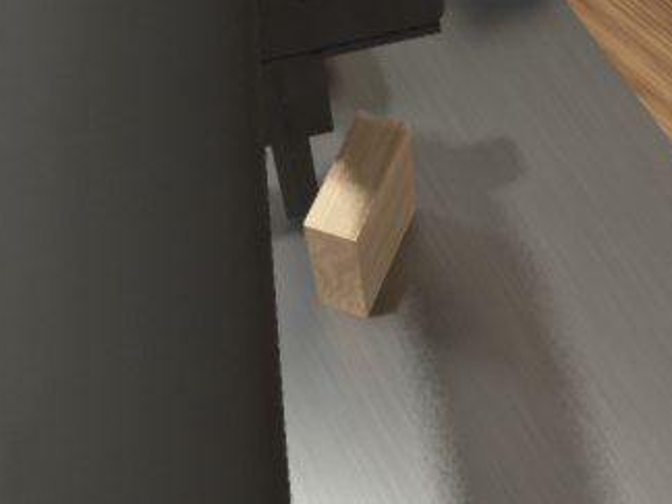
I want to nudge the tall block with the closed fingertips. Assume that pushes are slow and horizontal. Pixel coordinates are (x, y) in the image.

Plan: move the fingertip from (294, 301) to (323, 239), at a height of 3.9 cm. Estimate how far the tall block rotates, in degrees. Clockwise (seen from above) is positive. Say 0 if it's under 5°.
6
